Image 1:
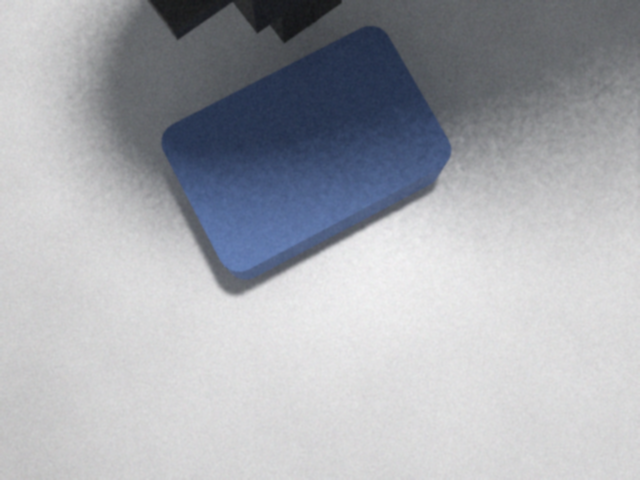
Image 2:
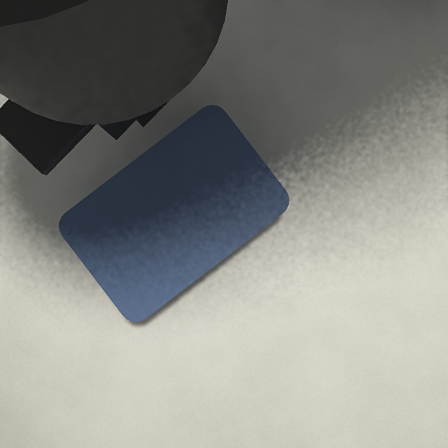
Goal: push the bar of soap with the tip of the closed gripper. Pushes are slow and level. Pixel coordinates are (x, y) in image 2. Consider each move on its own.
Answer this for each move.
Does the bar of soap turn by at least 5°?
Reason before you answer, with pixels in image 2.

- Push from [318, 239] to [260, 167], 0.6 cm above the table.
Center of mass: [176, 214]
Looking along the push, its line passes 4.0 cm right of the center of mass.
Pushing on the right turns it counterclockwise.
Answer: Yes

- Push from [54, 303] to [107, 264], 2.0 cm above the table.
Center of mass: [176, 214]
The line of the push goes through the center of mass.
That leaves almost no lever to turn it.
Answer: No
